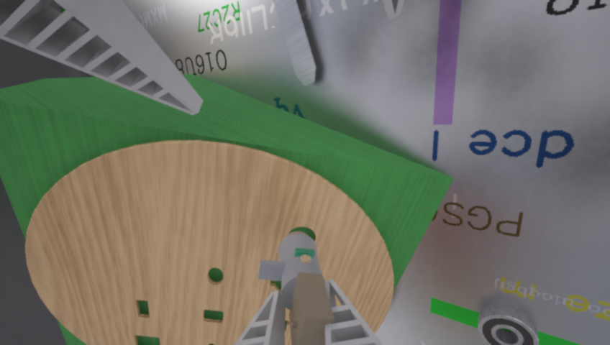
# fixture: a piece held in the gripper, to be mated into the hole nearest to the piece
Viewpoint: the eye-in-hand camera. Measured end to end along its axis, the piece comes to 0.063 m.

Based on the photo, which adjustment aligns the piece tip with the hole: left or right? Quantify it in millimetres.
Right, 3.2 mm

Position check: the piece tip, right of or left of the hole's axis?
Left

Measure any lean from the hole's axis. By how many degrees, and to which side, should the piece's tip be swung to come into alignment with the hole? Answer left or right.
6 degrees, right

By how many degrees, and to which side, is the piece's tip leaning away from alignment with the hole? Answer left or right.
6 degrees, left

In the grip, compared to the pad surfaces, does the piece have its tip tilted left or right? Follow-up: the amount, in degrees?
Left, 10 deg

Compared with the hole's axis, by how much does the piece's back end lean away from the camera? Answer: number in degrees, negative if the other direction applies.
-9

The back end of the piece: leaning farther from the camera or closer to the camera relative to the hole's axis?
Closer

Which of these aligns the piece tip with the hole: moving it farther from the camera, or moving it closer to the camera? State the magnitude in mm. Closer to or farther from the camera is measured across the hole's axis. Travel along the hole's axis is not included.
Farther, 7.1 mm

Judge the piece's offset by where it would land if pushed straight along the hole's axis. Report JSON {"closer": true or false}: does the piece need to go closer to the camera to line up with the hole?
{"closer": false}
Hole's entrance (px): x=301, y=237
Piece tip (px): x=296, y=243
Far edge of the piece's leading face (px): x=296, y=255
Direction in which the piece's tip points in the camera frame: [-0.11, -0.35, 0.93]
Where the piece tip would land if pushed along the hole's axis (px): x=296, y=228
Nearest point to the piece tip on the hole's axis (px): x=301, y=252
